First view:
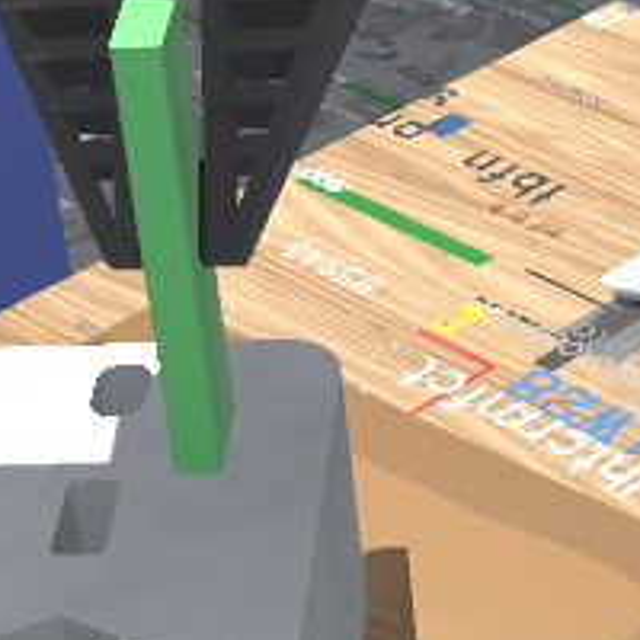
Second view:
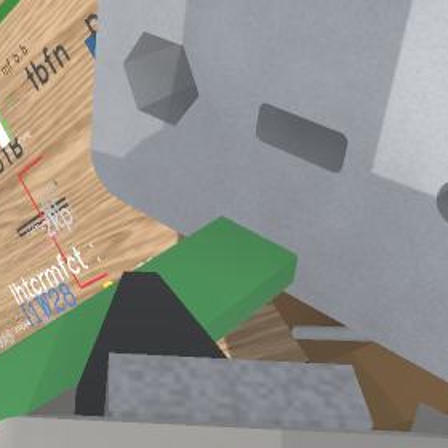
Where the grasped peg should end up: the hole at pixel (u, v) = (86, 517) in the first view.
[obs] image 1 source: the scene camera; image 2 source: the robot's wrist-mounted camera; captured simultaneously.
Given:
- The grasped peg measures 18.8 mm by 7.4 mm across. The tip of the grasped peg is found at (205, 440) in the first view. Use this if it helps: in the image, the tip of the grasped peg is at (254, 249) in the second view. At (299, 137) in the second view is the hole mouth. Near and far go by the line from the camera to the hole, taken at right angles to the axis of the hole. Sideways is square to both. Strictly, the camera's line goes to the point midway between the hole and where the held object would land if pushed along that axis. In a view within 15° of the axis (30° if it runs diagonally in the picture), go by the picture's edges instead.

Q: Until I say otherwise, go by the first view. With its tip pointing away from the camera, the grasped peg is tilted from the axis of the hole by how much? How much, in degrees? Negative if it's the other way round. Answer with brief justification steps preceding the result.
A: If it were straight, the grasped peg would be seen about 57° from end-on
It's seen about 57° from end-on
Its tail end leans 57 - 57 = 0°
So: 0
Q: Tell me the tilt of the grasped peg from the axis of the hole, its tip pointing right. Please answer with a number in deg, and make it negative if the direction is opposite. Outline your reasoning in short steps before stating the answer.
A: Tip at (205, 440)
50 mm back along its center line: (163, 154)
If it were straight, that would be at (163, 154)
The difference has a component of 0.0 px left
At about 6.92 px/mm, that's 0.0 / 6.92 = 0.0 mm
Its tail end leans asin(0.0 / 50) = 0° that way
So: 0
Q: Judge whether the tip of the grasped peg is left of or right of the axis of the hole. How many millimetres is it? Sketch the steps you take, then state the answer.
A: Tip at (205, 440), hole at (86, 517)
Gap along the axis ≈ 12.9 mm
Pushed straight in, it lands at (215, 508)
Its miss has a component of 128.9 px right
Scale that way ≈ 6.39 px/mm
Offset = 128.9 / 6.39 = 20.2 mm
So: 20.2 mm right
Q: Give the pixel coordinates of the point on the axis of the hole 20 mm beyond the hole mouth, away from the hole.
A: (67, 411)
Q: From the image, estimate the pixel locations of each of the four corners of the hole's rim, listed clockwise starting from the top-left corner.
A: (69, 481), (123, 479), (103, 554), (48, 556)
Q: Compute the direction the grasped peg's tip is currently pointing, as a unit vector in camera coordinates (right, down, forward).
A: [0.07, 0.82, 0.57]
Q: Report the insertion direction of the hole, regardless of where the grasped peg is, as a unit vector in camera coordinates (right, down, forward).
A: [0.07, 0.82, 0.57]
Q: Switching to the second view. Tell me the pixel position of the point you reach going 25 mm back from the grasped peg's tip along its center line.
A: (176, 304)
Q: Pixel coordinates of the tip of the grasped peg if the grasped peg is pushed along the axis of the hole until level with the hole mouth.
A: (289, 224)
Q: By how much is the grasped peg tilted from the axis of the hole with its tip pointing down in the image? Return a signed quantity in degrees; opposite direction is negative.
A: 0
